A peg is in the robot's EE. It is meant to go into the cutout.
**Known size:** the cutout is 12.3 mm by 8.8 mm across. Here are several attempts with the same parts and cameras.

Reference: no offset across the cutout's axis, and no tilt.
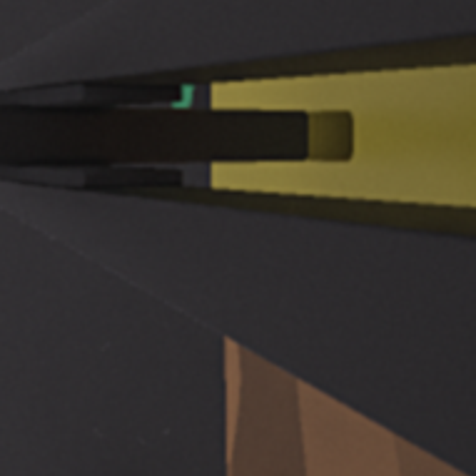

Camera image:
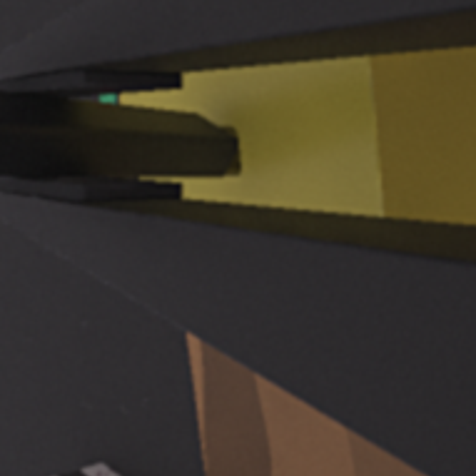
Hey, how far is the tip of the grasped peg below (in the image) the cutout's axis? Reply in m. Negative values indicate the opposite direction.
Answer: -0.0014

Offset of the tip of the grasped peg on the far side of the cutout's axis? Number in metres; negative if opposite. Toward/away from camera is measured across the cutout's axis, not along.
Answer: -0.0009

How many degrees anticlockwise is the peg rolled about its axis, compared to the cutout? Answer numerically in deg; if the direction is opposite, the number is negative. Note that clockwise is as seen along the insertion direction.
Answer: -30

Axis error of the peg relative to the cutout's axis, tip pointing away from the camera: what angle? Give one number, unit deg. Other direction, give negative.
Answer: 27

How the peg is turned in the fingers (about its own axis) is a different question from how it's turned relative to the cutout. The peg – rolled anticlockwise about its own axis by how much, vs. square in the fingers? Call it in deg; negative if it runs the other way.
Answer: -29

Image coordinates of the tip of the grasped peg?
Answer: (207, 145)

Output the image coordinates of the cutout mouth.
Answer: (219, 151)

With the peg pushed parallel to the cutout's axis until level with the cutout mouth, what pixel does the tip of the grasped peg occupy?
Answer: (220, 143)

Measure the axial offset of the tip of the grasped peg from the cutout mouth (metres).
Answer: 0.0030

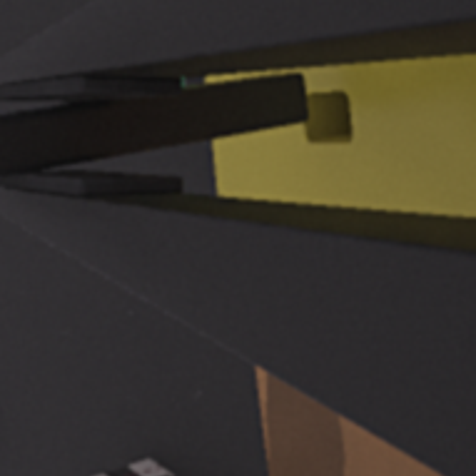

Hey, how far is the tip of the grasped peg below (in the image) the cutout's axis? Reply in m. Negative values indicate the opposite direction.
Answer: -0.0044

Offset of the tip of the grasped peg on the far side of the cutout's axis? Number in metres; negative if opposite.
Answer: -0.0012

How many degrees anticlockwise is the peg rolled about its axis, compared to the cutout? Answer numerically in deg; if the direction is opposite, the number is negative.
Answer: 0

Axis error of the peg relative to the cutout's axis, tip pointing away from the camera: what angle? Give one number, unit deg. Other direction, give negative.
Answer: 0

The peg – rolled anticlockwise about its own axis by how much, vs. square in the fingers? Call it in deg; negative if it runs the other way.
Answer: 0

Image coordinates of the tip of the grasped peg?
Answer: (284, 98)

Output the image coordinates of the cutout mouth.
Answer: (325, 117)

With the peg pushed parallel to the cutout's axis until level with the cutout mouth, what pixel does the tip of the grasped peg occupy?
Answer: (326, 91)

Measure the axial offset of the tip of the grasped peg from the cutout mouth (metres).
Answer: 0.0097

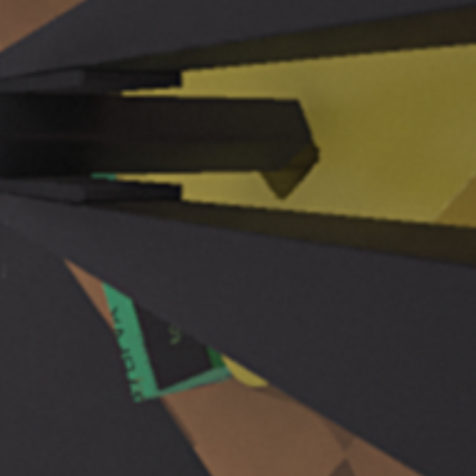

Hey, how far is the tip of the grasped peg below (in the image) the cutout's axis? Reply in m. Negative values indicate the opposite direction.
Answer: -0.0042

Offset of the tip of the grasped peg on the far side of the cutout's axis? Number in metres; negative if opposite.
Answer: -0.0020

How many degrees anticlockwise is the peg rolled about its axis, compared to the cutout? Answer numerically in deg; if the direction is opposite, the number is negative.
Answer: -14

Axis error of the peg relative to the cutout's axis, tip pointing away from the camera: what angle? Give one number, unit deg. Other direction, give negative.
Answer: -11

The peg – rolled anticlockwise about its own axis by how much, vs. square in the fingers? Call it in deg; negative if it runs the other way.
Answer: 31

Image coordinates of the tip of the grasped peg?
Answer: (287, 135)

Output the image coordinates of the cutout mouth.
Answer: (288, 160)

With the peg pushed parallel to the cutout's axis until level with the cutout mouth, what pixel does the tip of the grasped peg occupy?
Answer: (297, 135)

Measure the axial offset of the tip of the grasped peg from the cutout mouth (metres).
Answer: 0.0030

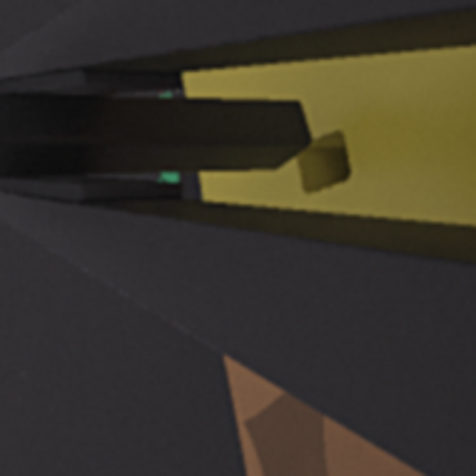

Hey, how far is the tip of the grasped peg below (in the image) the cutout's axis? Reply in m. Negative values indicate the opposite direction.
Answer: -0.0045

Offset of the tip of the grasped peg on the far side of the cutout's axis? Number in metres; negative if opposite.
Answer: 0.0000

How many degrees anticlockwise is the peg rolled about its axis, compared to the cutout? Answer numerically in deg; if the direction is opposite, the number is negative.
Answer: 9

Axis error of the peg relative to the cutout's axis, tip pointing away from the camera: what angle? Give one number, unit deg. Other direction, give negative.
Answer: -2

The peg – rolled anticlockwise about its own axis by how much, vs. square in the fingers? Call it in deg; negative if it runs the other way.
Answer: 26

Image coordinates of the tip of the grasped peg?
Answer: (287, 135)

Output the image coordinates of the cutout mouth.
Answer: (322, 162)

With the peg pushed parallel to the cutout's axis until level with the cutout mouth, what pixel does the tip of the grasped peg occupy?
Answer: (322, 136)

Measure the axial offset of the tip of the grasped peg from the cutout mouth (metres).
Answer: 0.0085

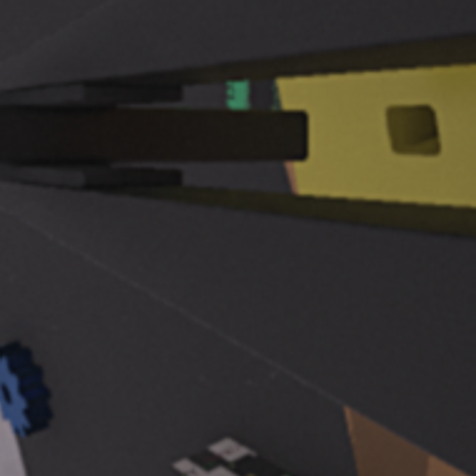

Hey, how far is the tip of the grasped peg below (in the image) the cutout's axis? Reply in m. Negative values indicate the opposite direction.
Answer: -0.0067

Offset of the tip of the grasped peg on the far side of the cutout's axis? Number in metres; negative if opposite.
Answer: 0.0065

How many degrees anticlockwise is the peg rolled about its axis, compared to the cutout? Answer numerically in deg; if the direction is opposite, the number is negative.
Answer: 0

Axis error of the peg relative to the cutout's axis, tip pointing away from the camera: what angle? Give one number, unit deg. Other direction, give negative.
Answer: 4

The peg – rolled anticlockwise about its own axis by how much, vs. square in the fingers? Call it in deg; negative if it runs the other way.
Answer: 0

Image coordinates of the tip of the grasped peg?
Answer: (287, 135)

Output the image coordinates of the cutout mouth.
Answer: (411, 130)

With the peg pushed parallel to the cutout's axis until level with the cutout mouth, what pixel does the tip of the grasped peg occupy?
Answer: (375, 103)

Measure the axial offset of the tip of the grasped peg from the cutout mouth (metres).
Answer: 0.0223

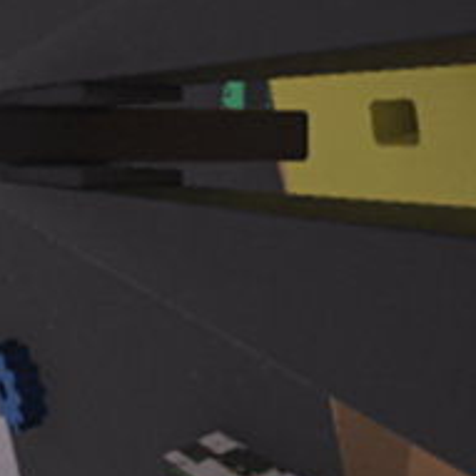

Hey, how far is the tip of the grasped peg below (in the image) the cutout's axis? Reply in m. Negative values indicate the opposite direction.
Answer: -0.0036

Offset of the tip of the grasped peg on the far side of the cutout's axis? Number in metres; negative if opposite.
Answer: -0.0030

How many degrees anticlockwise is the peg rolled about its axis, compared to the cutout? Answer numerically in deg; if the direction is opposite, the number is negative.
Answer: 0

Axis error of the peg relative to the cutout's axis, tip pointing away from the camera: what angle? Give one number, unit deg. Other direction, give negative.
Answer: 3

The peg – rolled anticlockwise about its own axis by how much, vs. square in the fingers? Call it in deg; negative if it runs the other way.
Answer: 0

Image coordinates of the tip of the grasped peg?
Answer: (287, 135)

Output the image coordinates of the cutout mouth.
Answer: (393, 123)

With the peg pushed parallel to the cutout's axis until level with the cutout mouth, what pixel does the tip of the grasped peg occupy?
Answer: (398, 100)

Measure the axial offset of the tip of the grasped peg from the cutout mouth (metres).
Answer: 0.0285

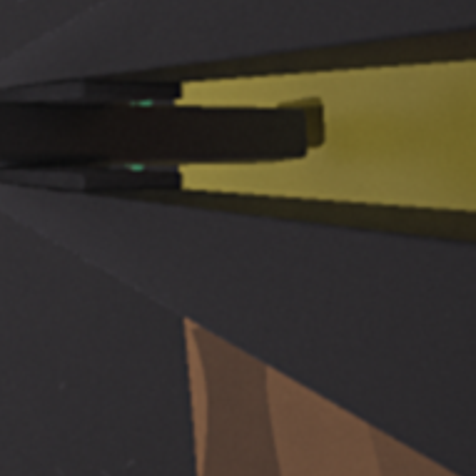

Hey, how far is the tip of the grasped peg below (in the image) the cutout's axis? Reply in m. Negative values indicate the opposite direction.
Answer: 0.0020

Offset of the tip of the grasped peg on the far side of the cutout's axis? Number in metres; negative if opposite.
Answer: -0.0050

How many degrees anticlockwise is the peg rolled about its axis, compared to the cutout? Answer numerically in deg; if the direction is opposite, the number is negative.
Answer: 1

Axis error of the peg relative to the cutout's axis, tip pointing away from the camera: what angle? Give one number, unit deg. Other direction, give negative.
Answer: -4

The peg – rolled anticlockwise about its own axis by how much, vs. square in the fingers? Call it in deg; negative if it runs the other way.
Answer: 6

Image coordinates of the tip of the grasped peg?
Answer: (284, 136)

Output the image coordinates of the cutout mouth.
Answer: (298, 124)

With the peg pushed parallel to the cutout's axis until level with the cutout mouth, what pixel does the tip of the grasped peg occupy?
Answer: (318, 136)

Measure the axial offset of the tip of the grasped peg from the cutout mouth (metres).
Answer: 0.0086
